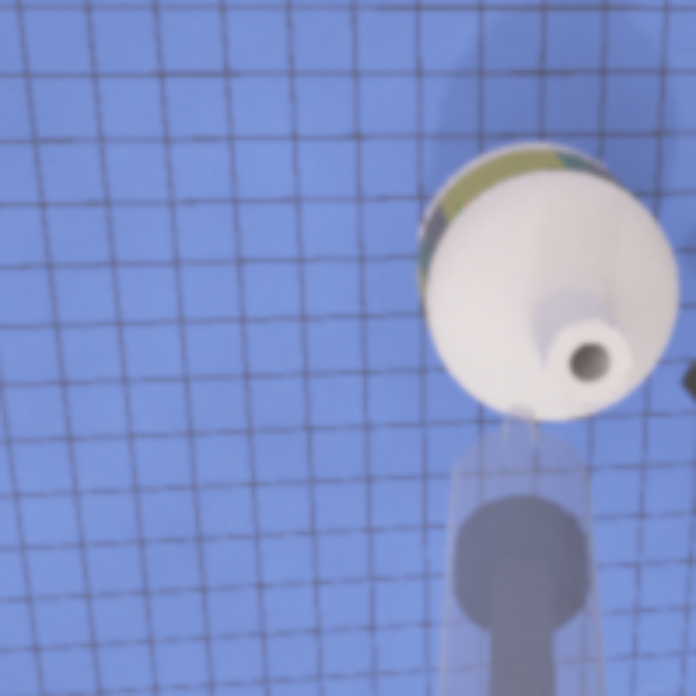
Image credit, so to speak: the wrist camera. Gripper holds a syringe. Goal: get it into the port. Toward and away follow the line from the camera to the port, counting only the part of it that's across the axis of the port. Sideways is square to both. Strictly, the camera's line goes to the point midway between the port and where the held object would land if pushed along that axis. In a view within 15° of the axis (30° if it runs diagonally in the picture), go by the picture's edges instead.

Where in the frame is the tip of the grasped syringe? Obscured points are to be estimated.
(519, 416)

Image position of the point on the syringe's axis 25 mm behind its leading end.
(520, 524)

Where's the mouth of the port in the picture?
(590, 362)

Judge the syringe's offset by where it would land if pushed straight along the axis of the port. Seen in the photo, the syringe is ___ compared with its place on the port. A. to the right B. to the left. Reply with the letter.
B

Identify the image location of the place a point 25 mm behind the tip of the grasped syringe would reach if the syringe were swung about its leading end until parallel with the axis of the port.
(553, 498)

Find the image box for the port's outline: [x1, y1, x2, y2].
[568, 342, 611, 383]

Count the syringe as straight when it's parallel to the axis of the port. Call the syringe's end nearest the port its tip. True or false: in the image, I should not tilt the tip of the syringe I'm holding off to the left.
False

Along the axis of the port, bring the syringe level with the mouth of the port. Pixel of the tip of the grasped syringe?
(505, 380)

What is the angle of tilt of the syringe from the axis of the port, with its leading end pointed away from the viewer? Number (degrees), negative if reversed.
-3.2

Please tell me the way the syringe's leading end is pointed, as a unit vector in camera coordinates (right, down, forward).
[-0.02, -0.53, 0.85]

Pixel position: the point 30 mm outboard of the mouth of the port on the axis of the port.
(639, 448)

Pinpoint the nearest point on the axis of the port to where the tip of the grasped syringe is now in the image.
(609, 397)
